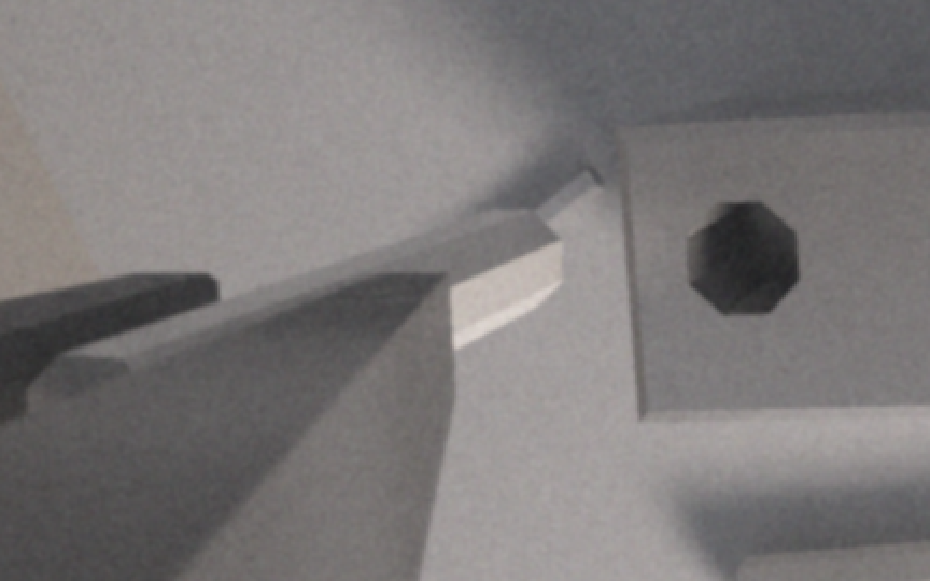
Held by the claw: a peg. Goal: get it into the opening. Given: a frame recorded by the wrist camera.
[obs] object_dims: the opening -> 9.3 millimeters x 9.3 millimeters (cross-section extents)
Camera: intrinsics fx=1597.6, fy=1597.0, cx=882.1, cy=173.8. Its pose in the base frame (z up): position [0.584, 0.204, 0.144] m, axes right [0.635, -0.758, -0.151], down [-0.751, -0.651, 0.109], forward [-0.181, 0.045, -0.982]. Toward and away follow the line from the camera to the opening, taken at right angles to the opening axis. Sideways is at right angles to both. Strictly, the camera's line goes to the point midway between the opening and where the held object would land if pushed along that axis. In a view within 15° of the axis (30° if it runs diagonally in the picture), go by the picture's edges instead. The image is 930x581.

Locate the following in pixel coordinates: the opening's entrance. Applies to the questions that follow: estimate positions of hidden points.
[742, 258]

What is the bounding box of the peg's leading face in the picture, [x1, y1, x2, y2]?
[467, 209, 562, 307]

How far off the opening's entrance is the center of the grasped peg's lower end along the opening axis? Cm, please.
0.12 cm

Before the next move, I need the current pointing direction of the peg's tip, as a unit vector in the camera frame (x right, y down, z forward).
[0.15, -0.11, 0.98]

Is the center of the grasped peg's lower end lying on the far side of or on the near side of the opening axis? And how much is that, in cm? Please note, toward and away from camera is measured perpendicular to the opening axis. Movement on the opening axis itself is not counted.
far side, 1.67 cm

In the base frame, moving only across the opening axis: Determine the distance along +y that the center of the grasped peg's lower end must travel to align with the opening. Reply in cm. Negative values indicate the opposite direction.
-1.42

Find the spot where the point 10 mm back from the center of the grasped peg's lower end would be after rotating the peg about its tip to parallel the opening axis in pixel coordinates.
[465, 279]

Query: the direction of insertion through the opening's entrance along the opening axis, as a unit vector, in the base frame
[0.00, 0.00, -1.00]

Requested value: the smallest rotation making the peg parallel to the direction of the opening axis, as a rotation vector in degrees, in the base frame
[0, 0, 0]

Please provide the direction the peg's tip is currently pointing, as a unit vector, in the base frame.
[0.00, 0.00, -1.00]

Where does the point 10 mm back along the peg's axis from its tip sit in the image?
[465, 279]

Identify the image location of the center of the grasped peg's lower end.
[514, 258]
